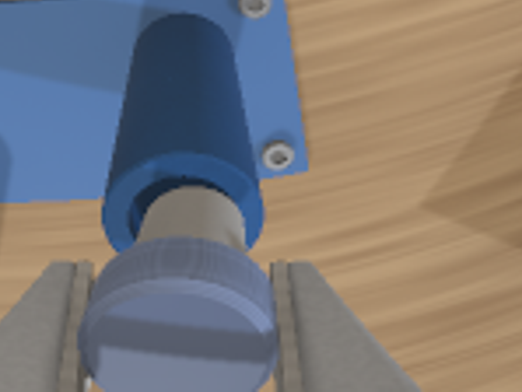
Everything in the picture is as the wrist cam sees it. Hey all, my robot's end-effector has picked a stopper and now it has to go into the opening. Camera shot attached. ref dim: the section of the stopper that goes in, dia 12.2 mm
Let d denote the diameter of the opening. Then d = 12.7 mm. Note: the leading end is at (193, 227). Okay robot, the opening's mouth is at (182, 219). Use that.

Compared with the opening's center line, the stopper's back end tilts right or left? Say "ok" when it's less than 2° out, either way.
left

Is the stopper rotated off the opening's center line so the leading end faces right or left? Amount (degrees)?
3.7° right

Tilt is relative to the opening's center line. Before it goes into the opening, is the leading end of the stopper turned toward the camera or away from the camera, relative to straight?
away

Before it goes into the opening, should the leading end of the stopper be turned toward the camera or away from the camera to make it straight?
toward

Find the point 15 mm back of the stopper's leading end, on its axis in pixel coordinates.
(185, 293)

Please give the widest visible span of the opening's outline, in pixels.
111

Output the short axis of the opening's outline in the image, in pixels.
85

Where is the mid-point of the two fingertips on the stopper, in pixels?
(181, 283)

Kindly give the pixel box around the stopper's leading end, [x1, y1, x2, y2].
[143, 186, 244, 265]

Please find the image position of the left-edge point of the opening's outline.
(127, 219)

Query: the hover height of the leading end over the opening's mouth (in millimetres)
3.0

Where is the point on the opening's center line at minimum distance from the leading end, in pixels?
(182, 232)

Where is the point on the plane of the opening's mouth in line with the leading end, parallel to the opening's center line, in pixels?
(193, 214)

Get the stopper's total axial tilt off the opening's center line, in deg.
4.2

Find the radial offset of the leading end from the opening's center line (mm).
1.4
